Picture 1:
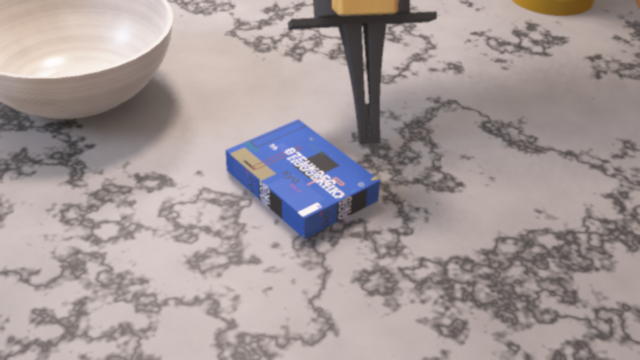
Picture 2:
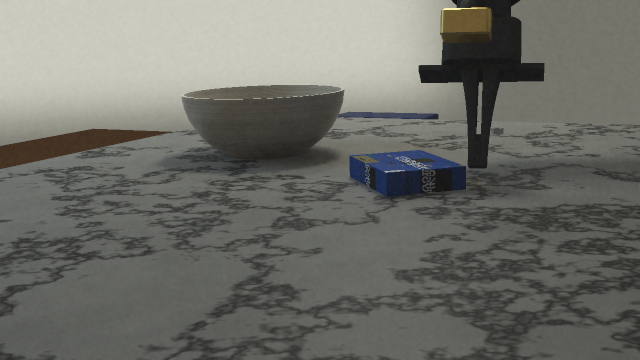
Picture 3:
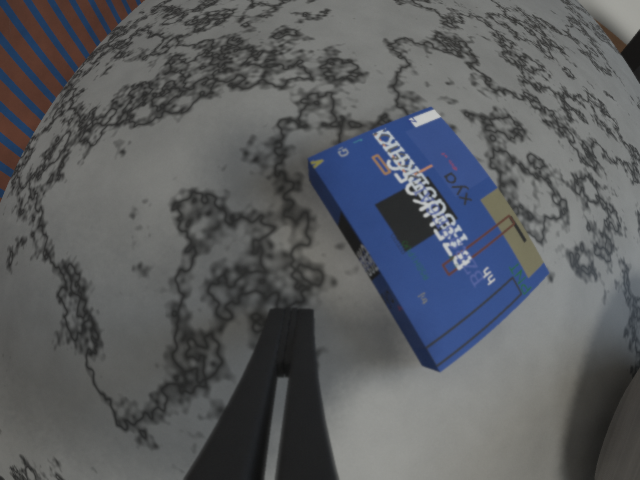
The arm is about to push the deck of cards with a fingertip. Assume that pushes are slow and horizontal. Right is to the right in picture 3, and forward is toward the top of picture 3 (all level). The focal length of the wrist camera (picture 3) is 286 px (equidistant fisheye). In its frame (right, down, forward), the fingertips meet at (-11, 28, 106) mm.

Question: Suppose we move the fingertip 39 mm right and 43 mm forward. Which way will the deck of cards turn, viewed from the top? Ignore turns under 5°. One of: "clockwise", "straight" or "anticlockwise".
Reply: clockwise
